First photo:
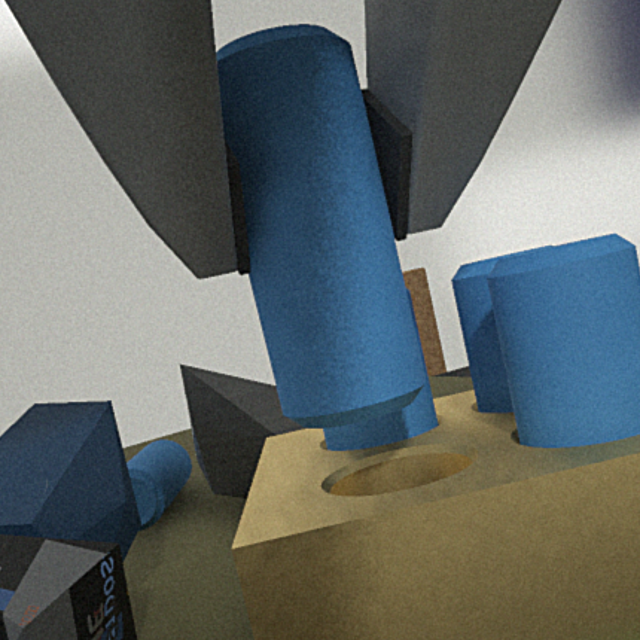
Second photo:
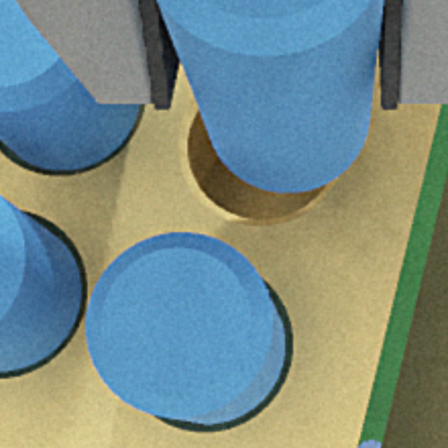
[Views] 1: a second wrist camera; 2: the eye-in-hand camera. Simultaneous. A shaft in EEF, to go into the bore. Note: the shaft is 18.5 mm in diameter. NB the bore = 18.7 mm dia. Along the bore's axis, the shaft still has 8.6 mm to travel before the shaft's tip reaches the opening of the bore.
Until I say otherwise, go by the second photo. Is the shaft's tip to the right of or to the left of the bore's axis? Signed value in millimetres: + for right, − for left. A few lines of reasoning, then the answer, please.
Leading end at (289, 119), bore at (261, 144)
Gap along the axis ≈ 8.6 mm
Pushed straight in, it lands at (292, 141)
Its miss has a component of 30.6 px right
Scale that way ≈ 8.13 px/mm
Offset = 30.6 / 8.13 = 3.8 mm
Answer: +3.8

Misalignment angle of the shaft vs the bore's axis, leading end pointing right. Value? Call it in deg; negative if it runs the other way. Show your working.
Leading end at (289, 119)
30 mm back along its center line: (275, 10)
If it were straight, that would be at (272, 10)
The difference has a component of 3.0 px right
At about 11.57 px/mm, that's 3.0 / 11.57 = 0.3 mm
Its rear end leans asin(0.3 / 30) = 1° that way, so its leading end points left
Answer: -1

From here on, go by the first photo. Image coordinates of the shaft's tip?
(358, 411)

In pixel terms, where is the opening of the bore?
(399, 467)

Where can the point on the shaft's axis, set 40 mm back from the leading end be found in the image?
(282, 90)

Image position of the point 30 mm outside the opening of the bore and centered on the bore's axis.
(347, 238)

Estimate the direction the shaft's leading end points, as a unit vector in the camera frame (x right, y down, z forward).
[0.23, 0.97, 0.12]

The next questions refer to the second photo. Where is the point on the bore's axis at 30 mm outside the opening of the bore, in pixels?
(238, 52)

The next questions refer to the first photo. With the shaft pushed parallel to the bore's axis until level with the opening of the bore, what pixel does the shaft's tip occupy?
(372, 476)
